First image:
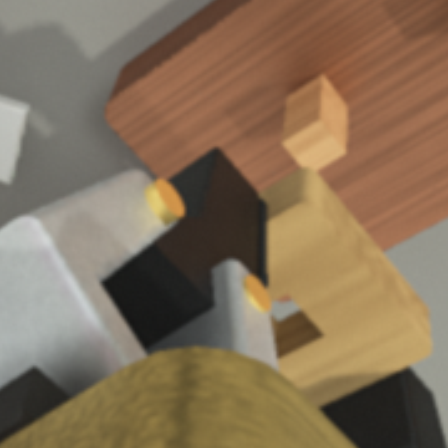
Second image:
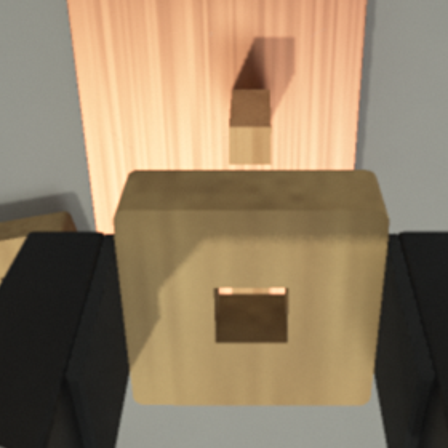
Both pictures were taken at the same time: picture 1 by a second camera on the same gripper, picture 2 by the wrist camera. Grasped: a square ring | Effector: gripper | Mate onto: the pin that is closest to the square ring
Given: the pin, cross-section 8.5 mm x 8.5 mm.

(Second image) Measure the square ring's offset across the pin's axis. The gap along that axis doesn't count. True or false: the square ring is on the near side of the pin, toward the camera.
True
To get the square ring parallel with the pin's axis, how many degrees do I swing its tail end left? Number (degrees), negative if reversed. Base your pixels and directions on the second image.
0
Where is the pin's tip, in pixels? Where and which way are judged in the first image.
(313, 148)
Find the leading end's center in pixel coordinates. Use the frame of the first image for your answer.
(284, 289)
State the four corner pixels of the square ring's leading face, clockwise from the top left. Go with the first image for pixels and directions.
(135, 266), (309, 161), (432, 312), (263, 394)
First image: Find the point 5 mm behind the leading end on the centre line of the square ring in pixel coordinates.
(282, 309)
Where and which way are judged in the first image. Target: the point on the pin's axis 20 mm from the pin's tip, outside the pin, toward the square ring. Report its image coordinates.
(309, 209)
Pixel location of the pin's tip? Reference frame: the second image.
(250, 146)
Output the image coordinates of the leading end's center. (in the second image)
(252, 267)
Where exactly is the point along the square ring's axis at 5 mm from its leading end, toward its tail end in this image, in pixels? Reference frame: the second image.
(251, 292)
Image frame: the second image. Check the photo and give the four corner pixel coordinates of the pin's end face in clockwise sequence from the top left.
(228, 127), (271, 127), (271, 164), (229, 164)
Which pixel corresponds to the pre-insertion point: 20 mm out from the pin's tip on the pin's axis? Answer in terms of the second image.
(249, 204)
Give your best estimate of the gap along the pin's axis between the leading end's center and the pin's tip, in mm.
39.8
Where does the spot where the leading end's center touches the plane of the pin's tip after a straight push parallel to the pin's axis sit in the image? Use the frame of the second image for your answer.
(253, 131)
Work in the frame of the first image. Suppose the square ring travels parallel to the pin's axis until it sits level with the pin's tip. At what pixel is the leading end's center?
(297, 154)
